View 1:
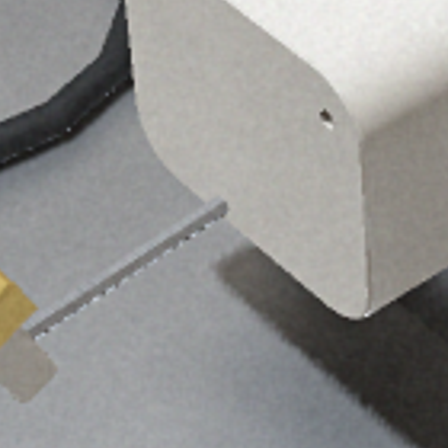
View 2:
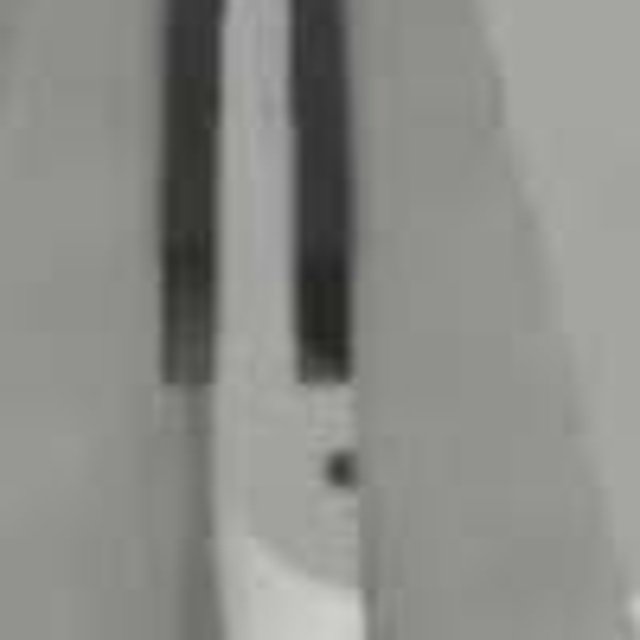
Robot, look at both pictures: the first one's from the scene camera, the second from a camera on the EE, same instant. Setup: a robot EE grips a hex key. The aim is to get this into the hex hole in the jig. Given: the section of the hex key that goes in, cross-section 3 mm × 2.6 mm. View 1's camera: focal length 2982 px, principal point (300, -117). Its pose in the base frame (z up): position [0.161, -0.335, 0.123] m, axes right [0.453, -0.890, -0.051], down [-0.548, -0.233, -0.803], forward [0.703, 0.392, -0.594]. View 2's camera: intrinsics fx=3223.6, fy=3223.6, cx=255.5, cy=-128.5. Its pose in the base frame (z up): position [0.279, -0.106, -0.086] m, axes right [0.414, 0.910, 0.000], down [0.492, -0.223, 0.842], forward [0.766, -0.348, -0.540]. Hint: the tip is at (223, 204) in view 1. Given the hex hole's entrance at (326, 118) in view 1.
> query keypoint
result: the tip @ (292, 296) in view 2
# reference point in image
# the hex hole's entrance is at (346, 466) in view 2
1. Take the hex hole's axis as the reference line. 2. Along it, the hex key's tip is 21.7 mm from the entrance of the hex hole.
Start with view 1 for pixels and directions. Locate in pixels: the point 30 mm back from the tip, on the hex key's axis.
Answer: (56, 313)
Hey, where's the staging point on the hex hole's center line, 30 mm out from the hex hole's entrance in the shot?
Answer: (160, 212)
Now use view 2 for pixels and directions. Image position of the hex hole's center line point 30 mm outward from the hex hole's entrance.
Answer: (360, 247)
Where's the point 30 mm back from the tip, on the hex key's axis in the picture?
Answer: (265, 10)
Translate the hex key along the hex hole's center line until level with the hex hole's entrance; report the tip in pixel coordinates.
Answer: (289, 449)
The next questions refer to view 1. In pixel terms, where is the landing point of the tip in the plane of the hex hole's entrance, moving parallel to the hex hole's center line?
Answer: (341, 136)
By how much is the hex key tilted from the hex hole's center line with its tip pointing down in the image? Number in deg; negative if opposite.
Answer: -3
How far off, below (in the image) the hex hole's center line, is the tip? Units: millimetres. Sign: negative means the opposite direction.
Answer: 3.3
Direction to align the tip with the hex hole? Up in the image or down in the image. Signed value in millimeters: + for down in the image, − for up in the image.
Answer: -3.3
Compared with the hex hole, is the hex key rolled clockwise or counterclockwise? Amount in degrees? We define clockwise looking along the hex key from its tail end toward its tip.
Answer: Can't tell exactly from this view: somewhere between 5° clockwise and 26° counterclockwise. I'd look again from closer, or from another side.
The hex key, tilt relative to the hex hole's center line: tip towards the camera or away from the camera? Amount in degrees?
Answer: Away, 1°
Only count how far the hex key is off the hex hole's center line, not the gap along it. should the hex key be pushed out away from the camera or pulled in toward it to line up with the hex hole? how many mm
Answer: pushed out away from the camera, 1.5 mm
